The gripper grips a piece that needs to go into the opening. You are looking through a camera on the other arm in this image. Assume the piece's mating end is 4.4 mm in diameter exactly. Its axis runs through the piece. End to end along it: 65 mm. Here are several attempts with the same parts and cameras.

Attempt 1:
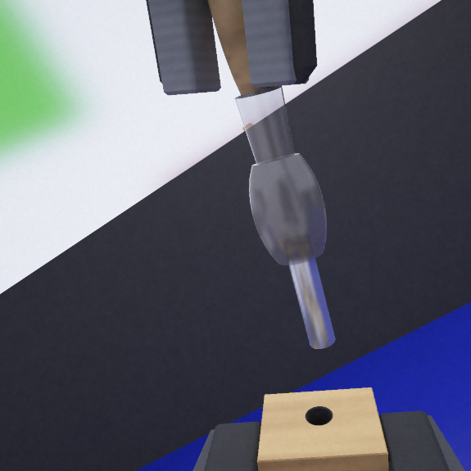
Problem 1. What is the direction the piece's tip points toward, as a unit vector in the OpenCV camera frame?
[0.24, 0.94, 0.25]

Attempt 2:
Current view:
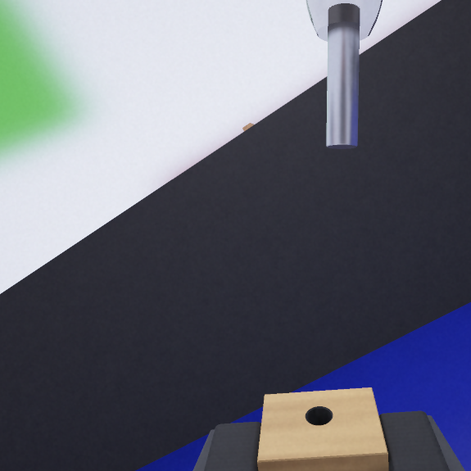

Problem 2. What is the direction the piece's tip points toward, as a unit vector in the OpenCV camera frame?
[-0.01, 1.00, 0.07]

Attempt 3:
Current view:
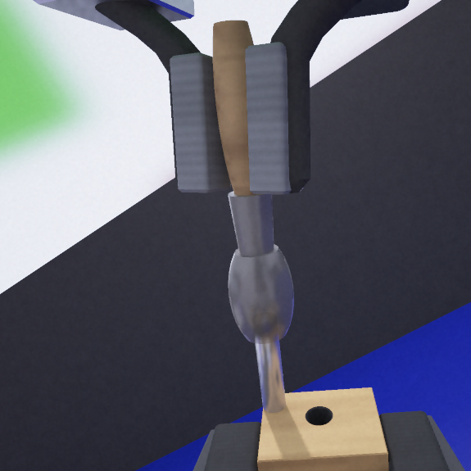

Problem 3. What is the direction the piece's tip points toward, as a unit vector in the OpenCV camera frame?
[0.08, 0.95, 0.31]

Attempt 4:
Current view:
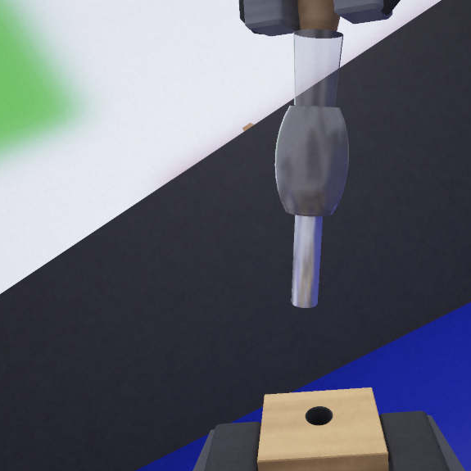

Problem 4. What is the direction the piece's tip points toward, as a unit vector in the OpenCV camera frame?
[-0.04, 0.96, 0.27]

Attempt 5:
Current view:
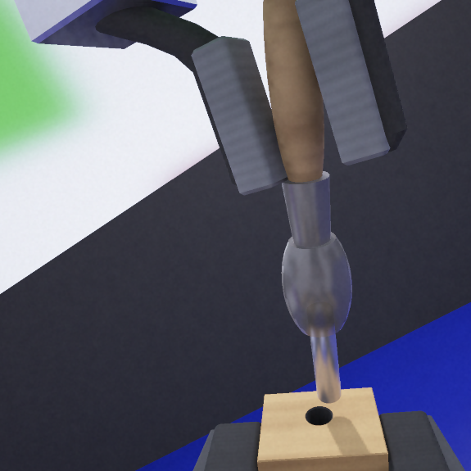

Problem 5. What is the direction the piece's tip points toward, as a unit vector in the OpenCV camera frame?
[0.11, 0.91, 0.40]

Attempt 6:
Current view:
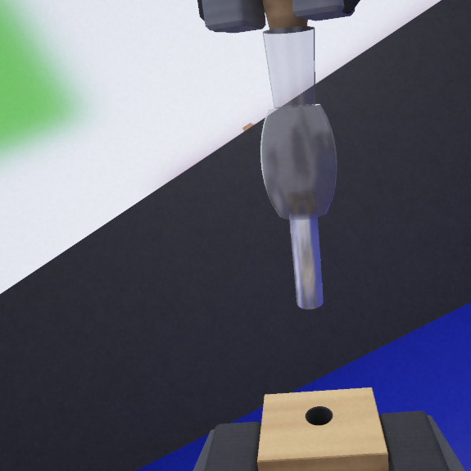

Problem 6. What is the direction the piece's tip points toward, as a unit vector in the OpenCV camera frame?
[0.08, 0.94, 0.33]

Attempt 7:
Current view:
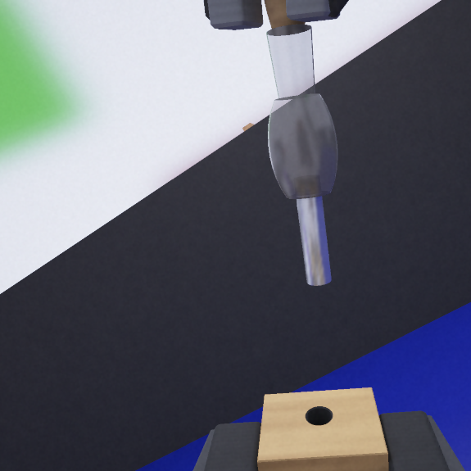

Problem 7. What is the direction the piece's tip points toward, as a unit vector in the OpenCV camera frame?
[0.13, 0.96, 0.25]

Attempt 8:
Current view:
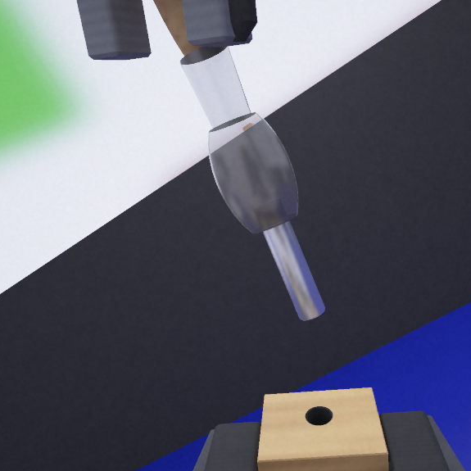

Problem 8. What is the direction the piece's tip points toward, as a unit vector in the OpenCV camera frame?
[0.37, 0.91, 0.20]
